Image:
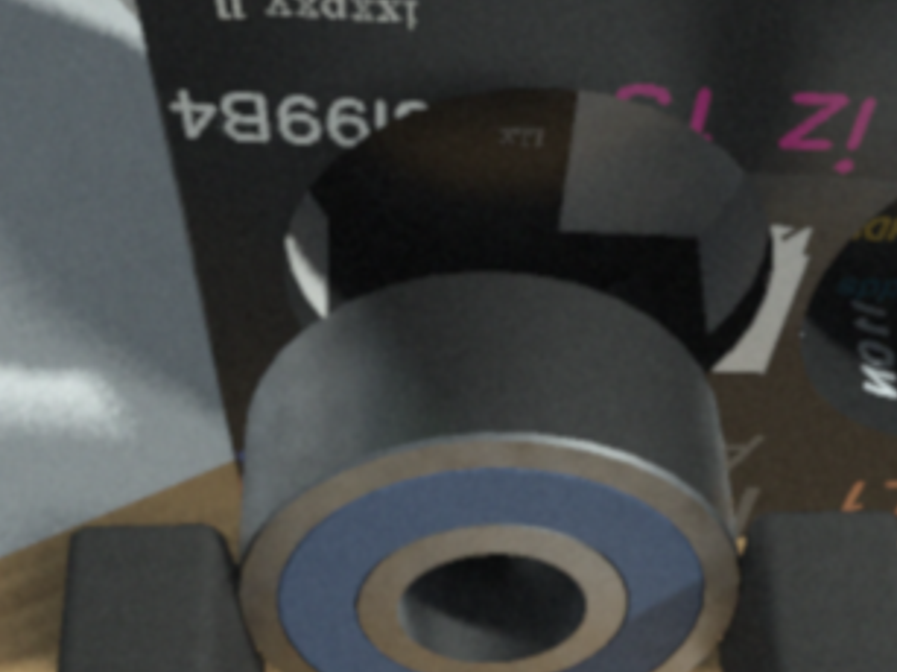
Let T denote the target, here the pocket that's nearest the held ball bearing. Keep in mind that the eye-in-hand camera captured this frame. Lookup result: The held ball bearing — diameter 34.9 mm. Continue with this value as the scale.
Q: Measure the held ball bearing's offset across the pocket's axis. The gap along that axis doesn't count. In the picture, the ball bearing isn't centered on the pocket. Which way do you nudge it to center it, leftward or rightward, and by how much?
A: Rightward, 3.8 mm
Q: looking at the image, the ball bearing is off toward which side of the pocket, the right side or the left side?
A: the left side
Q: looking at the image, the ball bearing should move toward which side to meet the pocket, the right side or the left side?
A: the right side
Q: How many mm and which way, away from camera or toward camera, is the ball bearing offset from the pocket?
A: 5.8 mm away from the camera.
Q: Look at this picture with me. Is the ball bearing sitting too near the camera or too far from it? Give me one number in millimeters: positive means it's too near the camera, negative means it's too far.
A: -5.8 mm
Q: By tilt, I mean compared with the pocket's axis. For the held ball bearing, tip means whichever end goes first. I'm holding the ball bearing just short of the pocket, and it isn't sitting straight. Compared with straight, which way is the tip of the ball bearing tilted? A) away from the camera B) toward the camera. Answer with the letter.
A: A
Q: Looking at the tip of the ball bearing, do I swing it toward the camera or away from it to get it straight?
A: Toward
